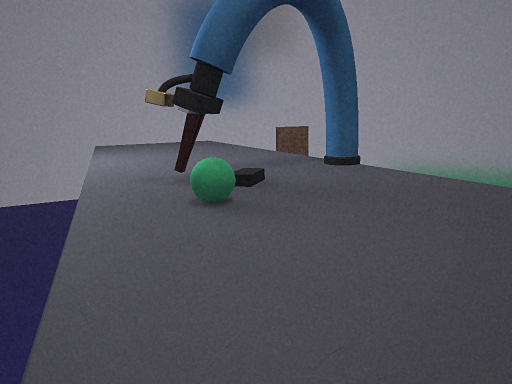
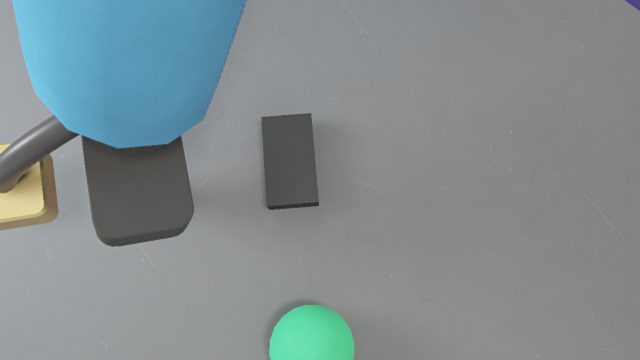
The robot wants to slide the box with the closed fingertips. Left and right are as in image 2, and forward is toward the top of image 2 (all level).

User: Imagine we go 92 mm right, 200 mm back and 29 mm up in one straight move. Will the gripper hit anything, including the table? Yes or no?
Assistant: No
